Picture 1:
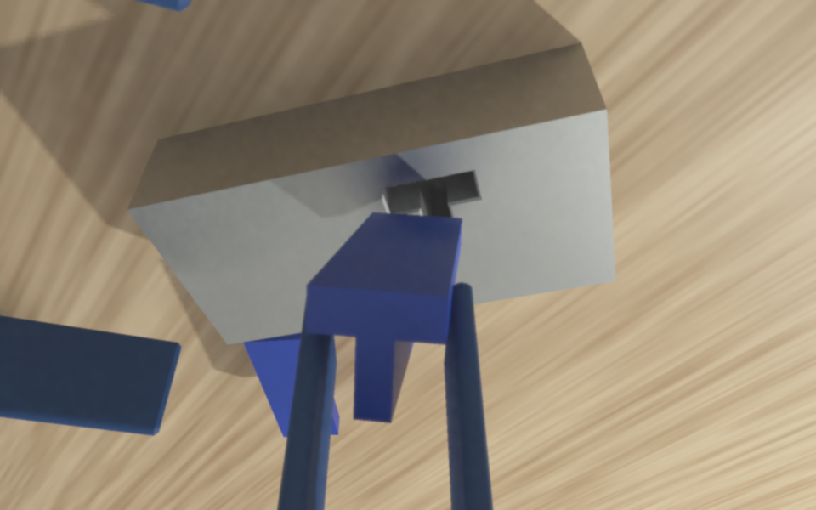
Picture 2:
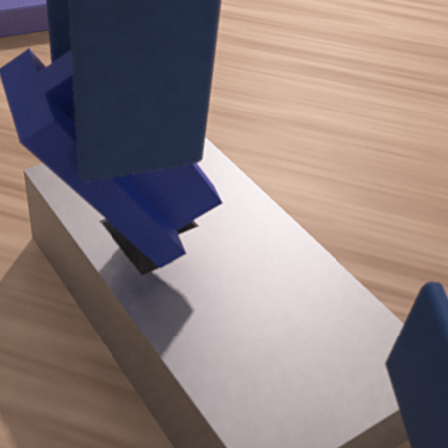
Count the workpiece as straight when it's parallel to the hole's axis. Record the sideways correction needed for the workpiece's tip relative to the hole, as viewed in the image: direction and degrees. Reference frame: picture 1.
Left, 5°
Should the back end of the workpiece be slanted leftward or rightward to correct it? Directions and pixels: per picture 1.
It should be slanted rightward.
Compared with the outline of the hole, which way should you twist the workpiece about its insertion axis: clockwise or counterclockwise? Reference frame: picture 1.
Twist it counterclockwise.
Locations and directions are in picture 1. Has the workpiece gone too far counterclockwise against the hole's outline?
No
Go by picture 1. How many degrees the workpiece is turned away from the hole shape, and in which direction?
15° clockwise
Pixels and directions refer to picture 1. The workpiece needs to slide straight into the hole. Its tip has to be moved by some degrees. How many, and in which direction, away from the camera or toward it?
32 degrees, toward the camera.
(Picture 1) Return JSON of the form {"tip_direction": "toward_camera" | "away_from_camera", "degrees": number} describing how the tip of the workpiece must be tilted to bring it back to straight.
{"tip_direction": "toward_camera", "degrees": 32}
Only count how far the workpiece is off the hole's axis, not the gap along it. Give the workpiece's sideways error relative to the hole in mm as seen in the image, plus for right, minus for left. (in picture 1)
-4.4 mm
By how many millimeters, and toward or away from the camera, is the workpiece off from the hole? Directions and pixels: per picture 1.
3.9 mm away from the camera.
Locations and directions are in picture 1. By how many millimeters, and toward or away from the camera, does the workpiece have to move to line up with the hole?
3.9 mm toward the camera.
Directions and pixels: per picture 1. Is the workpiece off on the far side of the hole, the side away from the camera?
Yes
